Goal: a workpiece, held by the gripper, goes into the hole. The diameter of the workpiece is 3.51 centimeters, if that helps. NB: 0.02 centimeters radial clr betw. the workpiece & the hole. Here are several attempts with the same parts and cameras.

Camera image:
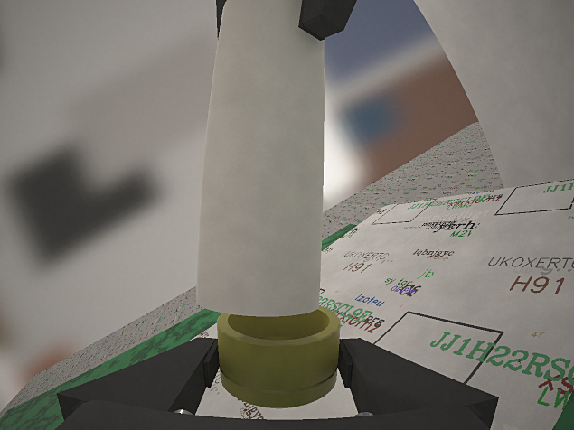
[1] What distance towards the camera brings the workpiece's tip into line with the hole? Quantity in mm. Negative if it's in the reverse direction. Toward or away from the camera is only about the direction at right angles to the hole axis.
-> -18
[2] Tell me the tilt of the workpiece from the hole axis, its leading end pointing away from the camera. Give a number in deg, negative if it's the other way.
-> -8
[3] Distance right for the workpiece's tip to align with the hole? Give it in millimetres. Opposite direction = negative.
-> 7

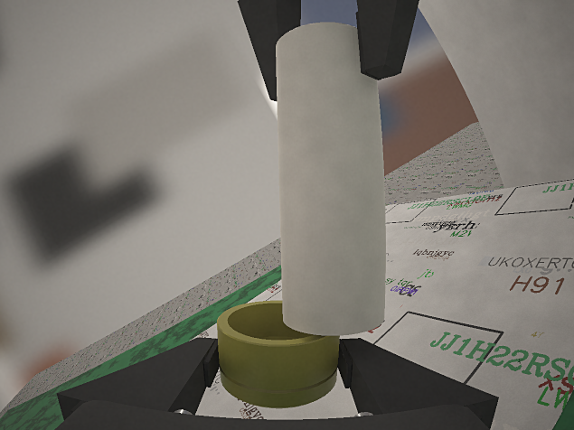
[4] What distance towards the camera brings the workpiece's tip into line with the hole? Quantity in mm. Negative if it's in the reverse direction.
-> 0
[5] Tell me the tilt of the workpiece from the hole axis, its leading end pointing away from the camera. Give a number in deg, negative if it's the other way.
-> -2
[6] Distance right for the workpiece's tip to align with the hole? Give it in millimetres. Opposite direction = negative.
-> -19

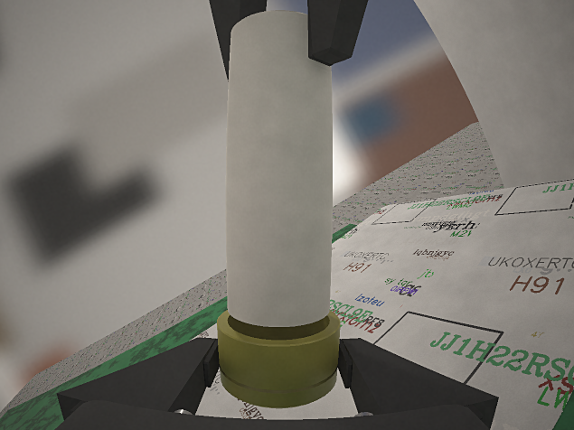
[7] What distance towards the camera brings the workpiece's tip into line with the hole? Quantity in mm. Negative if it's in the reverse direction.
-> 0
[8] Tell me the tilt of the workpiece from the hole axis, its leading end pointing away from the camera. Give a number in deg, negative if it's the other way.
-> 0
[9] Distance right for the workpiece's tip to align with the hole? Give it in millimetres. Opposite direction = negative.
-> 0

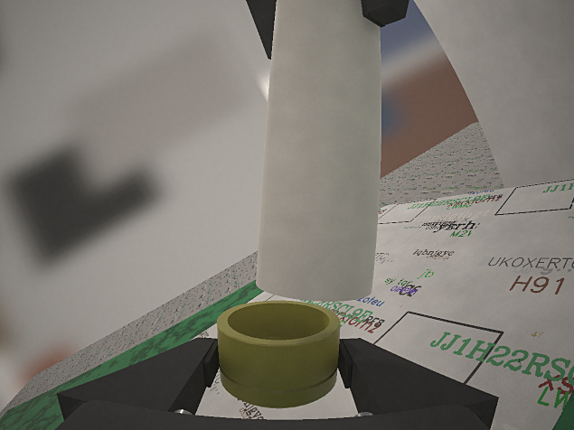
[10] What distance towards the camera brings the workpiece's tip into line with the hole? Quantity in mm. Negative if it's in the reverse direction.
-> -11
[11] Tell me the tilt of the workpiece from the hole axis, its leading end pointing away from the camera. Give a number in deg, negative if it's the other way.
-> -3
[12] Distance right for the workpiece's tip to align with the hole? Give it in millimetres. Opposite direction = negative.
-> -11

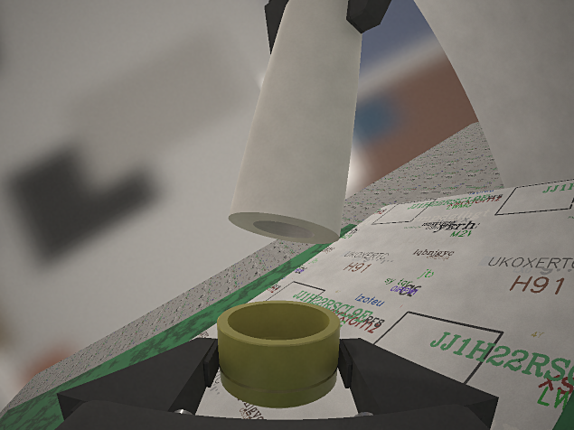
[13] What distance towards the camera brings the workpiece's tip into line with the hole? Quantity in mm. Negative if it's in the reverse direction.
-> -6
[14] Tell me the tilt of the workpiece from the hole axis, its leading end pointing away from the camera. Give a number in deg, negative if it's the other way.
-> -18
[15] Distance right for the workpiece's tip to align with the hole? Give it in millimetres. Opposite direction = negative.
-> -1

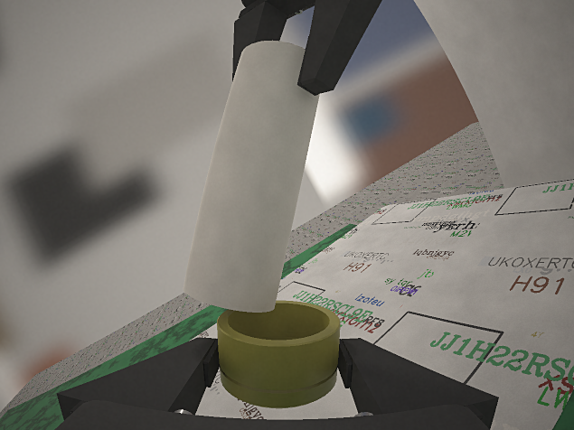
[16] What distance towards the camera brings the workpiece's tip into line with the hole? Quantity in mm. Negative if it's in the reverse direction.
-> 12
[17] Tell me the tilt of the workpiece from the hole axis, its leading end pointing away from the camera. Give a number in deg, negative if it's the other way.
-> -6
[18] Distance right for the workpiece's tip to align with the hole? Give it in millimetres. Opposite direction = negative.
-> 18

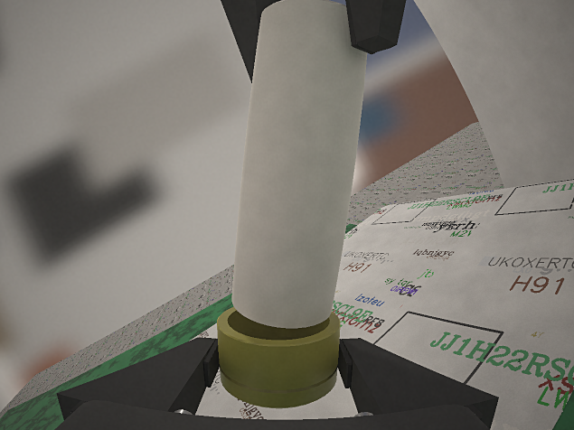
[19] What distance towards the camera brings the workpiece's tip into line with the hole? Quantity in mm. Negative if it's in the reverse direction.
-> 2
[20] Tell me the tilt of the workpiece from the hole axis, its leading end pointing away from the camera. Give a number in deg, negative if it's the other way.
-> 8
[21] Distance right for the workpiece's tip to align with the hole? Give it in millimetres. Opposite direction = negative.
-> -1

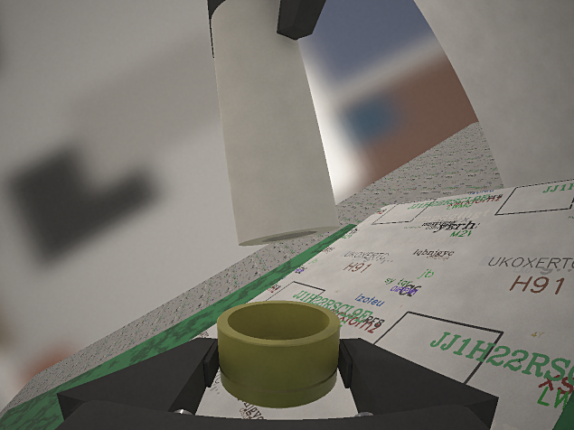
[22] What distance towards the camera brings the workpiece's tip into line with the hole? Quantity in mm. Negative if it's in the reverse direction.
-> 3
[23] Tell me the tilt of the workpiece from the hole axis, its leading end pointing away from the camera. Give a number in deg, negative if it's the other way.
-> -12
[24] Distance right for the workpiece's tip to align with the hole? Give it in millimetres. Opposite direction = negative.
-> -4
